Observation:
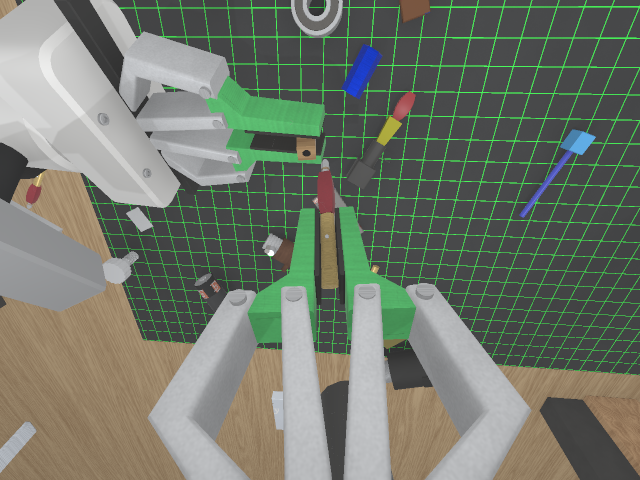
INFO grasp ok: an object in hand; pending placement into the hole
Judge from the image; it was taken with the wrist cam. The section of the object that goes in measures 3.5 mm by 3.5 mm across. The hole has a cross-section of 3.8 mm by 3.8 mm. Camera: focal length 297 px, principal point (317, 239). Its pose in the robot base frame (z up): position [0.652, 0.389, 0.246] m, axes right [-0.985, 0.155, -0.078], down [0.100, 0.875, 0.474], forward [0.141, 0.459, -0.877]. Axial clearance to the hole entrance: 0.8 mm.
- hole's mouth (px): (306, 153)
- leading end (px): (324, 160)
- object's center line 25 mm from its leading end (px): (326, 203)
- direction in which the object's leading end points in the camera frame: [-0.02, -0.87, 0.49]
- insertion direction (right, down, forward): [-0.02, -0.87, 0.49]
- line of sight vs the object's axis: 46°
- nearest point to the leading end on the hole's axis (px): (306, 154)
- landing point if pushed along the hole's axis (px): (324, 158)

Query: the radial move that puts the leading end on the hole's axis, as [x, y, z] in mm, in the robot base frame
[7.7, -4.2, 2.7]

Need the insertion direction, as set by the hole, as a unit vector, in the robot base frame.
[0.00, -0.54, -0.84]

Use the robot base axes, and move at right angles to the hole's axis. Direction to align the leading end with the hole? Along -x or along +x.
+x

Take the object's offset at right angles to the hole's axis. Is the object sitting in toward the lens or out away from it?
out

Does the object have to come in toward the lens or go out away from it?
in

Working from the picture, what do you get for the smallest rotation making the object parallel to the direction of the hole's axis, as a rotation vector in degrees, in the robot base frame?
[0, 0, 0]

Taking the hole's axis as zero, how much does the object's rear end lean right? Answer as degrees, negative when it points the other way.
0
